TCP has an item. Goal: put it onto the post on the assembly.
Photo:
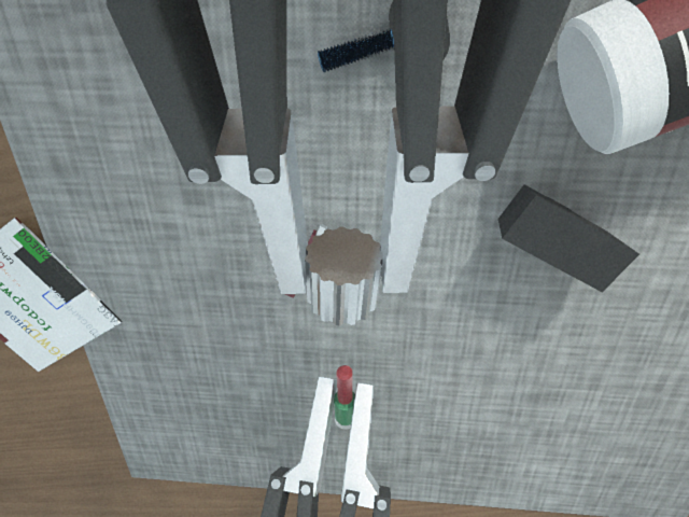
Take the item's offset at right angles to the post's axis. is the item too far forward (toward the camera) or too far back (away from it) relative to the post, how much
too far forward, 4.4 mm
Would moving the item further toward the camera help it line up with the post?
No
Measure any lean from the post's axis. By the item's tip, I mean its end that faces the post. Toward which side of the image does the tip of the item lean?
Left
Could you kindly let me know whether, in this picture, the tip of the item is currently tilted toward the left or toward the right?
The tip is tilted toward the left.
